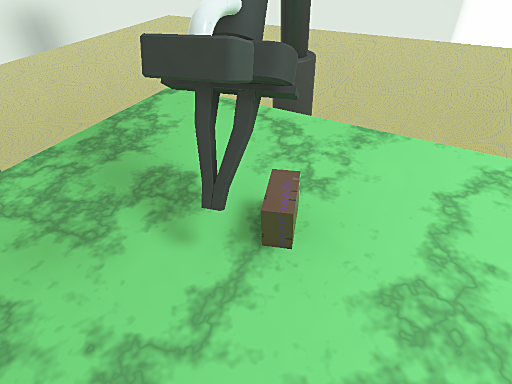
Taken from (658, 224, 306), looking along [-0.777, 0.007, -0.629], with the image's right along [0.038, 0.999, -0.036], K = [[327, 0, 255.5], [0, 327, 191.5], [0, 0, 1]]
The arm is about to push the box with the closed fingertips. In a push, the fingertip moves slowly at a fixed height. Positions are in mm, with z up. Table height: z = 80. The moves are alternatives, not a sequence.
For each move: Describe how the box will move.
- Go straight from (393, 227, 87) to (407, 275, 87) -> It slides, and turns clockwise by about 50° (seen from above).
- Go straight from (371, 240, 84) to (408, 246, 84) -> It slides along with almost no turn.
